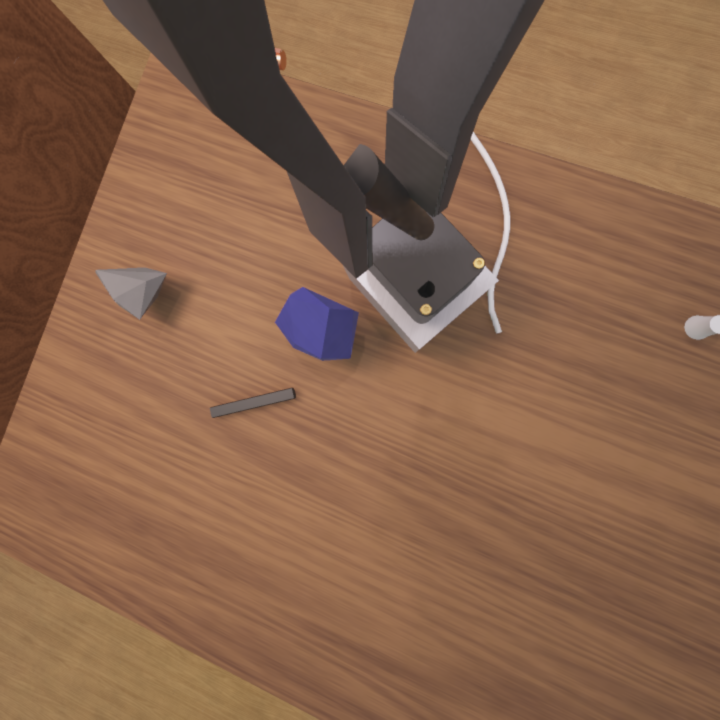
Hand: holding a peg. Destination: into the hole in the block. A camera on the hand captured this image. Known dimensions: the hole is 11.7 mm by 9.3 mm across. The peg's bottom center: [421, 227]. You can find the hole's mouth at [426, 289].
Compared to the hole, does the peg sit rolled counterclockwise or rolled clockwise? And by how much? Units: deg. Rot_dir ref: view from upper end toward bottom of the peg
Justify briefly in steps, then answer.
Across its bottom, its midline runs from [413, 236] to [431, 217]
Matched to the hole, that would run from [413, 236] to [431, 217]
So it's rolled about 0°
Answer: 0 degrees
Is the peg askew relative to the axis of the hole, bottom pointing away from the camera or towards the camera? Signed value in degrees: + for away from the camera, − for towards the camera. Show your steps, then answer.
Bottom at [421, 227]
50 mm back along its center line: [393, 203]
If it were straight, that would be at [434, 159]
The difference has a component of 46.4 px towards the camera
At about 3.16 px/mm, that's 46.4 / 3.16 = 14.7 mm
Its upper end leans asin(14.7 / 50) = 17° that way, so its bottom points away from the camera
Answer: 17
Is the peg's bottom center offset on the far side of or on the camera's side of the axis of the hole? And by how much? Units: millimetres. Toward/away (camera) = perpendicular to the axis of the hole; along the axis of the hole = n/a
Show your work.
Bottom at [421, 227], hole at [426, 289]
Gap along the axis ≈ 70.0 mm
Pushed straight in, it lands at [413, 271]
Its miss has a component of 13.7 px away from the camera
Scale that way ≈ 1.51 px/mm
Offset = 13.7 / 1.51 = 9.1 mm
Answer: Far side, 9.1 mm
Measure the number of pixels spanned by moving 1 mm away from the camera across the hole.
1.5
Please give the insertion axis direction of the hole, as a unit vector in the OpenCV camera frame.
[0.10, 0.03, 0.99]
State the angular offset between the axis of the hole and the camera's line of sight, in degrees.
14 degrees
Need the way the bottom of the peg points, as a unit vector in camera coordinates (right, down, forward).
[0.35, -0.21, 0.91]
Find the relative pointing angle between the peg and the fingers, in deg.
34 degrees
